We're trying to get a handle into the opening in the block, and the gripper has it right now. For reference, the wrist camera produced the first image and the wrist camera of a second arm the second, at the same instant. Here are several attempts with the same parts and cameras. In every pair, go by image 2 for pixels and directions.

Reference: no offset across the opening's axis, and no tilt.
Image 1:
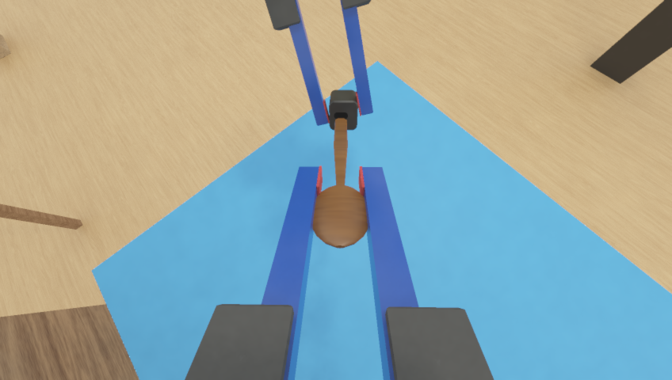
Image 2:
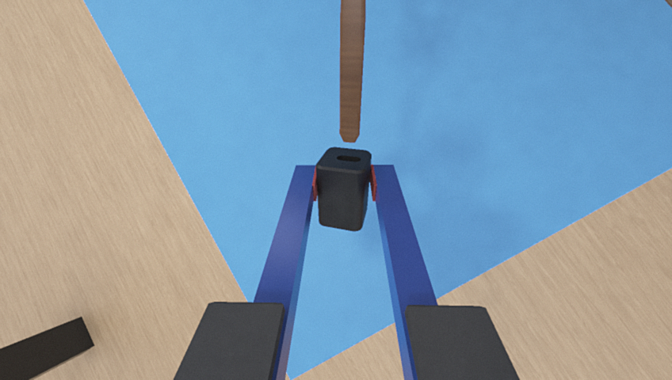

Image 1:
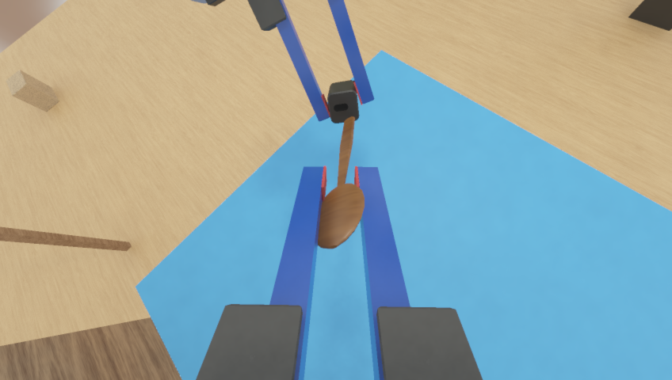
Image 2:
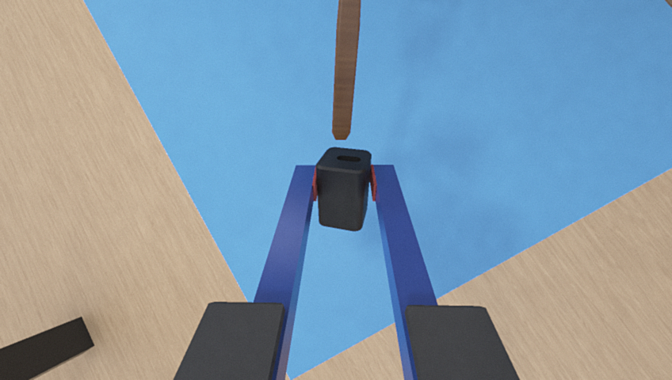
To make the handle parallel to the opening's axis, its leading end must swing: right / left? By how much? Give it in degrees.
right, 3°
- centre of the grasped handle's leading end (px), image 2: [340, 139]
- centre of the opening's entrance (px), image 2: [348, 158]

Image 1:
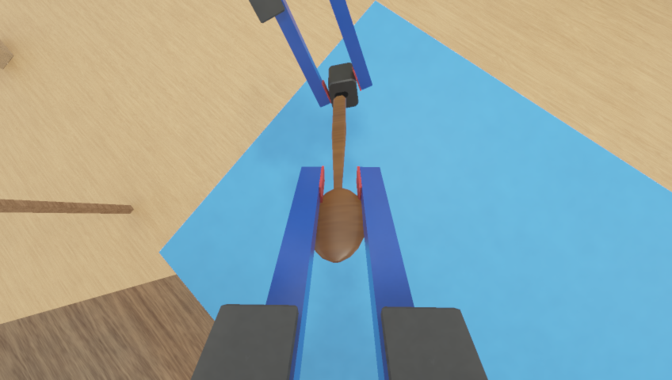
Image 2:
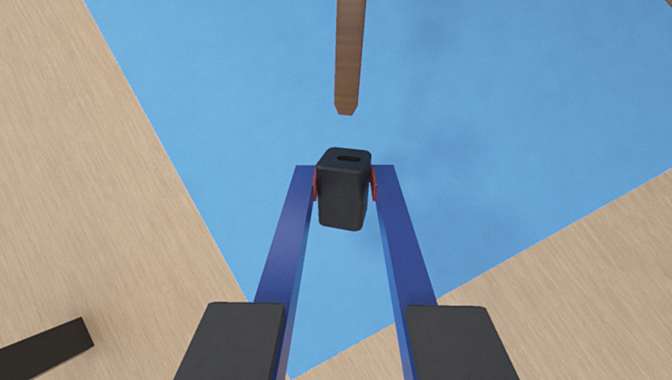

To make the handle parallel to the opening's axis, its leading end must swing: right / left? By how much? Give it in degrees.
right, 2°
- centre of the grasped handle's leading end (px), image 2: [345, 114]
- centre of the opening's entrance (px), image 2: [348, 158]

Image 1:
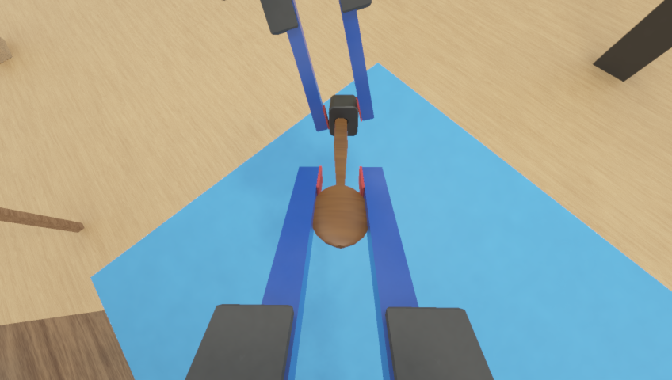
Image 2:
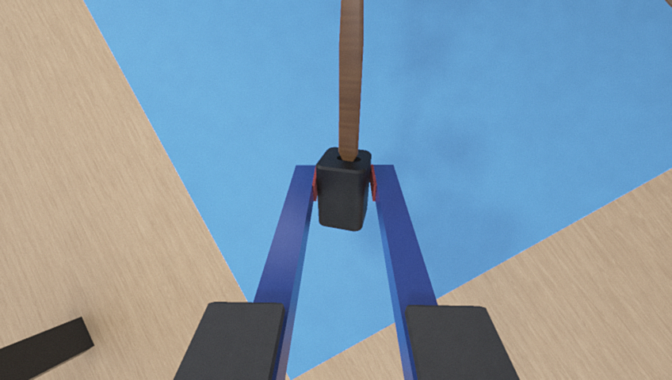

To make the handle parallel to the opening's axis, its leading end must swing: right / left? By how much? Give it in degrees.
0°
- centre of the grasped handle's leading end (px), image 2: [348, 160]
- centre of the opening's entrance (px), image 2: [348, 158]

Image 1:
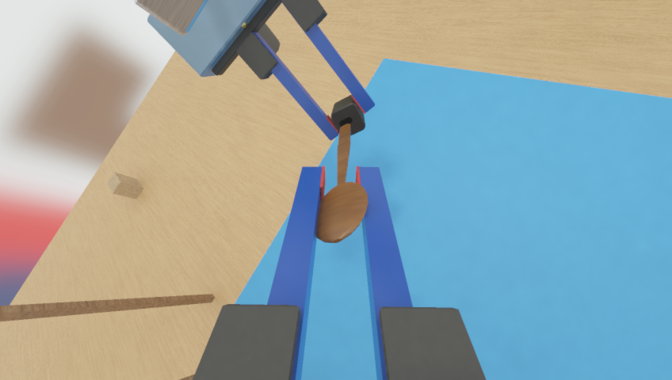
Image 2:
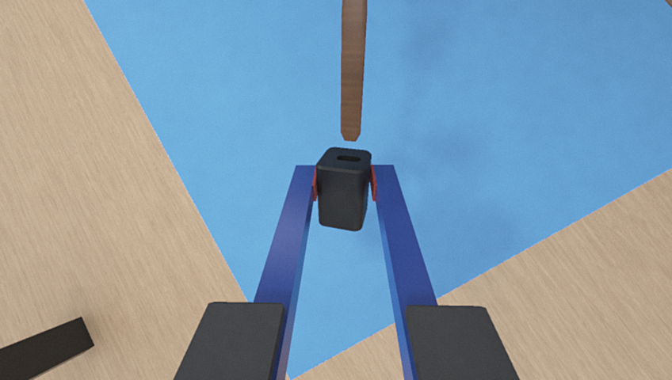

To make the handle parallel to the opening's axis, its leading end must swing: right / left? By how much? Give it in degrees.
0°
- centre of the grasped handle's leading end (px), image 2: [350, 140]
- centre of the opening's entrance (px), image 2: [348, 158]

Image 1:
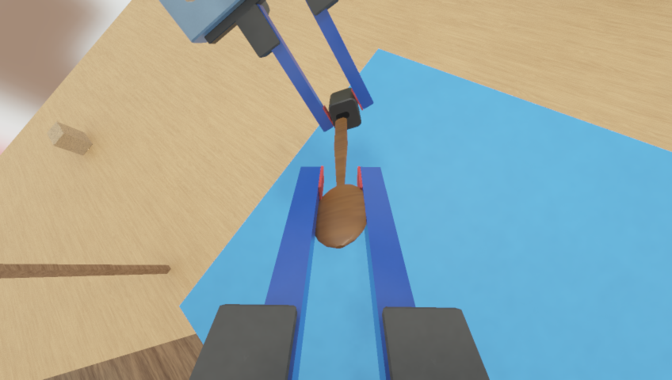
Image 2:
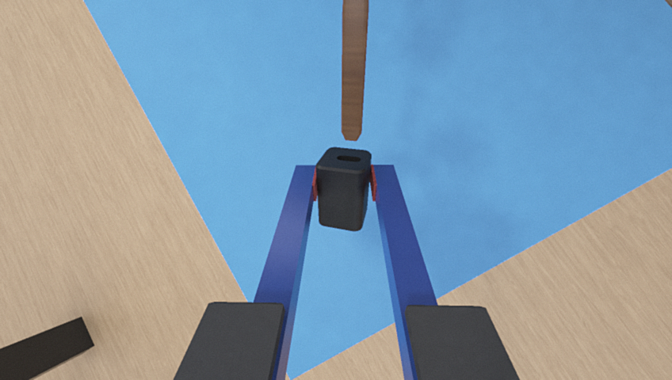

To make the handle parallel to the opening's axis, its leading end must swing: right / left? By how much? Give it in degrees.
0°
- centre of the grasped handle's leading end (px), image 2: [351, 140]
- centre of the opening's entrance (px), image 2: [348, 158]
